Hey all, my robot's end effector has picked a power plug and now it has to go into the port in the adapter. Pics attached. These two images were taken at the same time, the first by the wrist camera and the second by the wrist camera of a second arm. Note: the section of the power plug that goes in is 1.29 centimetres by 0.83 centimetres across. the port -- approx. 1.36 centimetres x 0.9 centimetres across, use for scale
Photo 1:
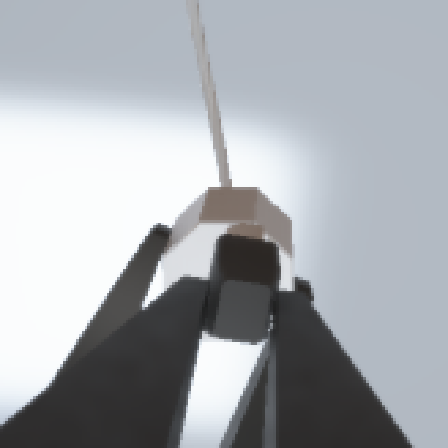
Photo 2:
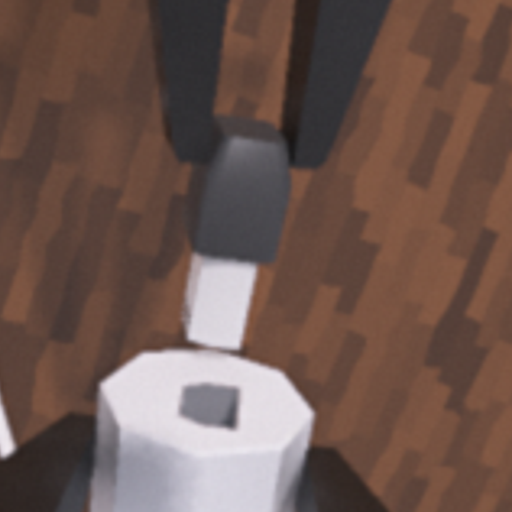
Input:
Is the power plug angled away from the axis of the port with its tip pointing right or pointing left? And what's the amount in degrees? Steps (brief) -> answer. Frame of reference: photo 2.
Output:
Tip at [209, 329]
30 mm back along its center line: [242, 162]
If it were straight, that would be at [232, 161]
The difference has a component of 10.2 px right
At about 6.29 px/mm, that's 10.2 / 6.29 = 1.6 mm
Its back end leans asin(1.6 / 30) = 3° that way, so its tip points left
=> Left, 3°
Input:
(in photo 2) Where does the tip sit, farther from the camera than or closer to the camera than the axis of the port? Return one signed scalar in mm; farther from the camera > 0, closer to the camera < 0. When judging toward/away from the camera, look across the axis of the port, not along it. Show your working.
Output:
Photo 2: tip at [209, 329], port at [209, 404]
Photo 1: tip at [240, 248], port at [225, 294]
Let g be the gap along the axis, d the offset away from photo 2's camera, and s the offset to the right in photo 2
s ≈ -1.8 mm
In photo 2 it looks 12.6 mm out along the axis: 0.87 g + 0.49 d = 12.6
In photo 1 it looks -11.2 mm out along the axis: 0.39 g - 0.89 d + 0.23 s = -11.2
Solving: g = 6.1 mm, d = 14.8 mm
=> 14.8
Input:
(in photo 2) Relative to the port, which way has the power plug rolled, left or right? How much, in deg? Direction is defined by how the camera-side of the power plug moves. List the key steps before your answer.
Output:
Across its tip, its midline runs from [185, 327] to [232, 332]
Matched to the port, that would run from [185, 325] to [233, 334]
So it's rolled about 11° right
=> Right, 11°
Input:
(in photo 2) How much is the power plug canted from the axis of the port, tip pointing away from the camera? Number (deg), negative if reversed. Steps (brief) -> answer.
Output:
Tip at [209, 329]
30 mm back along its center line: [242, 162]
If it were straight, that would be at [232, 161]
The difference has a component of 0.1 px closer to the camera
At about 1.75 px/mm, that's 0.1 / 1.75 = 0.1 mm
Its back end leans asin(0.1 / 30) = 0° that way
=> 0
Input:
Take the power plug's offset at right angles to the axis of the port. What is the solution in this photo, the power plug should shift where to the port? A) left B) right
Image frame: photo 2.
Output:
B
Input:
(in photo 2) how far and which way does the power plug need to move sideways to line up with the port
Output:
1.8 mm right
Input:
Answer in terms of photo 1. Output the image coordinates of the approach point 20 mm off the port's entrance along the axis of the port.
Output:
[221, 328]
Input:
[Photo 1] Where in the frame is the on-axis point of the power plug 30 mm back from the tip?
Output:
[241, 300]
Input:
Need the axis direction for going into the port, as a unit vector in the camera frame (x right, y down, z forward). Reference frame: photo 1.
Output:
[-0.05, -0.32, 0.95]
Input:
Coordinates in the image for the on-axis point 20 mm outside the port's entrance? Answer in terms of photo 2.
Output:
[225, 290]
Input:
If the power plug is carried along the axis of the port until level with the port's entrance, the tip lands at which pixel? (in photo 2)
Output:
[204, 361]
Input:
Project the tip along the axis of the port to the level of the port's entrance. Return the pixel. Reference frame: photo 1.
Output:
[241, 239]
